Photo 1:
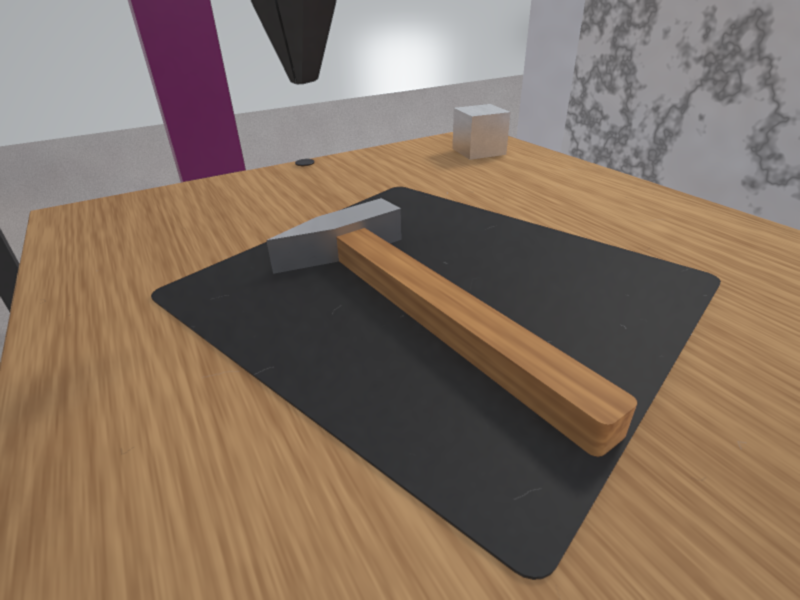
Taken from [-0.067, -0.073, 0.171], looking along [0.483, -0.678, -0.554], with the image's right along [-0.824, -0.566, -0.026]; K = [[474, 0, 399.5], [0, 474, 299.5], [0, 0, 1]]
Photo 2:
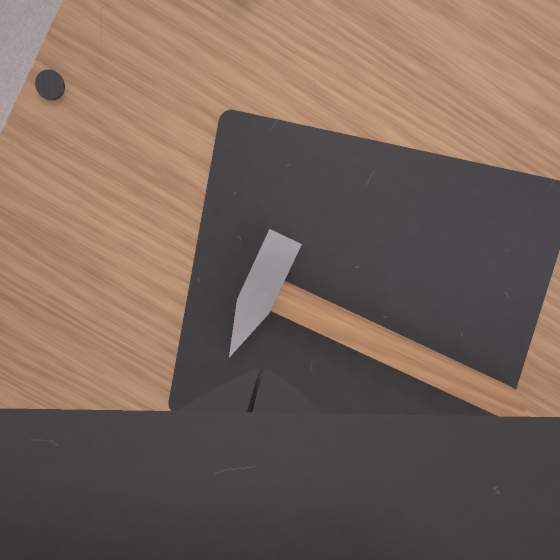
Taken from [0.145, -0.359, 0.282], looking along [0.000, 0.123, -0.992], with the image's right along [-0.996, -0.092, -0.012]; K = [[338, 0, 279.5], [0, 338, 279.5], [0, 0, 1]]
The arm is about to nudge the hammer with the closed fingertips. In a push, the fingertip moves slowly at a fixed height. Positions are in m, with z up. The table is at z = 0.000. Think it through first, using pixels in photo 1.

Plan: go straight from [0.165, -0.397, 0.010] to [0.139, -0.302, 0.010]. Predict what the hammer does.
Center of mass: [356, 240]
Path: [395, 202] to [350, 252]
Looking along the push, its line passes 0.001 m left of the center of mass.
That leaves almost no lever to turn it.
Answer: It slides along with almost no turn.
